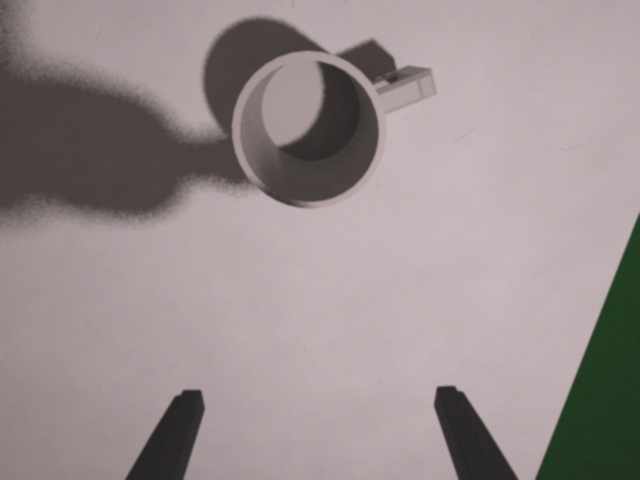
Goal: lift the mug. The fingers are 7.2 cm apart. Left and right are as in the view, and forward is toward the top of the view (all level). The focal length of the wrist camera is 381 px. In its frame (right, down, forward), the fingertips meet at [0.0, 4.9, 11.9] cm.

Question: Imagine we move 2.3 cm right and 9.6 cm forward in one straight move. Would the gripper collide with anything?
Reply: No.

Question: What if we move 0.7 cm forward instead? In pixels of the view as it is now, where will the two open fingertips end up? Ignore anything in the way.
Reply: [201, 383] and [437, 379]

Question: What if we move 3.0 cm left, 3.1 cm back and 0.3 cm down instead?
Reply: [133, 456] and [337, 452]
